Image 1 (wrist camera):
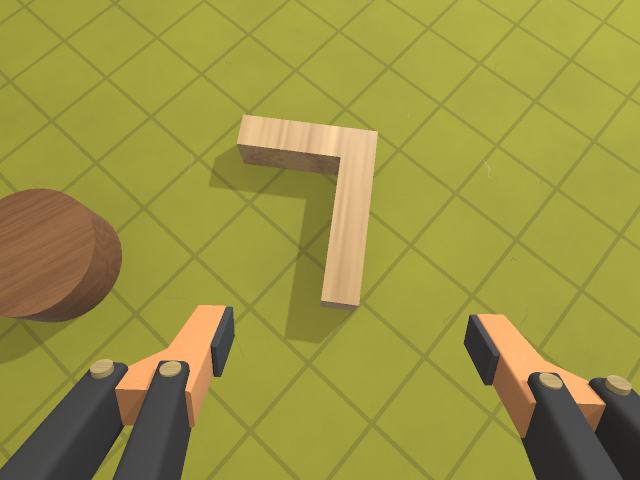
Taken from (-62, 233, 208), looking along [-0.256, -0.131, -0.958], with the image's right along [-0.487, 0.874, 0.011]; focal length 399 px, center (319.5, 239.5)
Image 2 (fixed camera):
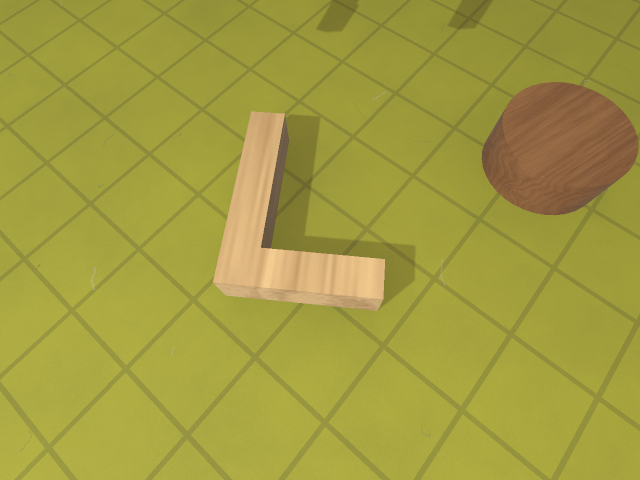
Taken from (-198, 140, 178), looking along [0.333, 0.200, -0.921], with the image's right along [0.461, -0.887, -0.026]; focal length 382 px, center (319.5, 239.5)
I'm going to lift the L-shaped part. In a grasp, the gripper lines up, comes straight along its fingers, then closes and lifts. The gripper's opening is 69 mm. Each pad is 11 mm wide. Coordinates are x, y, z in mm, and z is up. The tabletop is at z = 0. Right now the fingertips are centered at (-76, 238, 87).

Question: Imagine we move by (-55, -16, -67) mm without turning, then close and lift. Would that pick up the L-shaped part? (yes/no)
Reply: yes

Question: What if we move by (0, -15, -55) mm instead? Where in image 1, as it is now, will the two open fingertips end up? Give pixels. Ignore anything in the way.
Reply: (230, 316) and (388, 321)

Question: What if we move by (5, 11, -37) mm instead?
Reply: (270, 355) and (451, 361)

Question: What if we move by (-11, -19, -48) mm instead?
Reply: (232, 287) and (394, 292)

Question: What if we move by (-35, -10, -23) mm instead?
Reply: (273, 231) and (455, 237)

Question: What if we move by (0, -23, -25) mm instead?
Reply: (193, 295) and (382, 302)

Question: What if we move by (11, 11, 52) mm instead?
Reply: (194, 385) and (616, 398)
